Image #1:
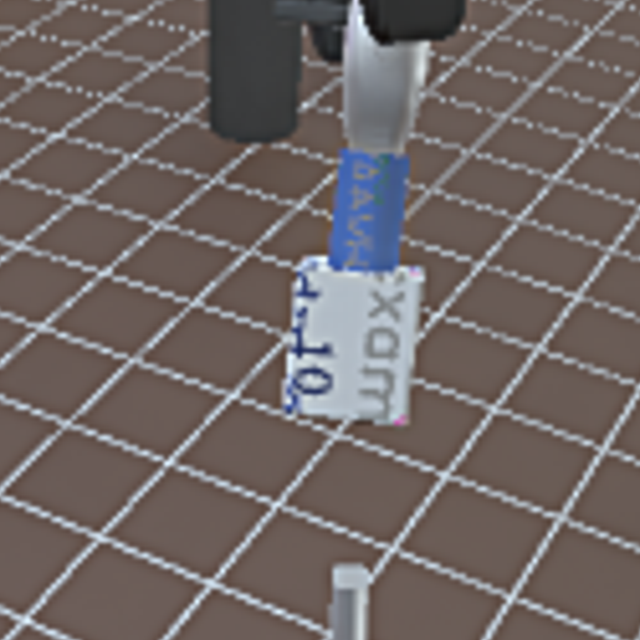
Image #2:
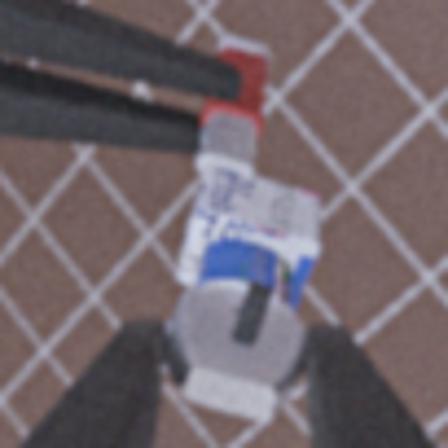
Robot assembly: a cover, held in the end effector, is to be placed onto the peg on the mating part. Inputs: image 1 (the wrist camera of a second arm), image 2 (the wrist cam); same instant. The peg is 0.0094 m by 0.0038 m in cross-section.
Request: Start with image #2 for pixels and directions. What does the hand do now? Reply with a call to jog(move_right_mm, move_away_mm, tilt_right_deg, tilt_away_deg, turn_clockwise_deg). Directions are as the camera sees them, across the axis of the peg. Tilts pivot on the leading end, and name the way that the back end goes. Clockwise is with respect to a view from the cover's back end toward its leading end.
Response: jog(-5.7, 0.2, 1, -4, -1)

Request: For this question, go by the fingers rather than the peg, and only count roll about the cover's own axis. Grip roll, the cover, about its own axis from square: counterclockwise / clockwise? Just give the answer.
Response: Clockwise

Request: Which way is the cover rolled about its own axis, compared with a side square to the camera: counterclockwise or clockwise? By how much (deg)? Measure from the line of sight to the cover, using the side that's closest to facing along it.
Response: 10 degrees clockwise

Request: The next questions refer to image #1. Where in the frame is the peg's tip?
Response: (350, 576)

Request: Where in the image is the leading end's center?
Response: (347, 405)

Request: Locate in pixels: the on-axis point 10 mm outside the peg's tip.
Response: (353, 485)

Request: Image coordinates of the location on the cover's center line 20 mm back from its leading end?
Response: (367, 222)

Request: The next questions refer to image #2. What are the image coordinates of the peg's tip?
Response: (224, 168)

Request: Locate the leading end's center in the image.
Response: (253, 213)

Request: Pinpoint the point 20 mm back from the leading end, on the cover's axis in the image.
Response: (245, 278)

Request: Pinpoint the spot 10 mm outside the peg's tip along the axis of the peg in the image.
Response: (221, 191)

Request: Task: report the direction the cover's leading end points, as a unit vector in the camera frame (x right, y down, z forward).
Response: [0.05, -0.46, 0.89]

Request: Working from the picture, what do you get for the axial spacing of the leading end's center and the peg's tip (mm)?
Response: 17.6

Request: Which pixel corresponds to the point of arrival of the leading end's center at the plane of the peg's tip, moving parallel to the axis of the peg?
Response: (258, 172)

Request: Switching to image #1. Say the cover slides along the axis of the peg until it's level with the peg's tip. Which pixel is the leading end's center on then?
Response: (341, 562)

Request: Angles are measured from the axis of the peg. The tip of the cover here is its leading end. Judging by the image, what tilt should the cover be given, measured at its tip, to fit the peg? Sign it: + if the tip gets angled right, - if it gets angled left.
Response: 4°
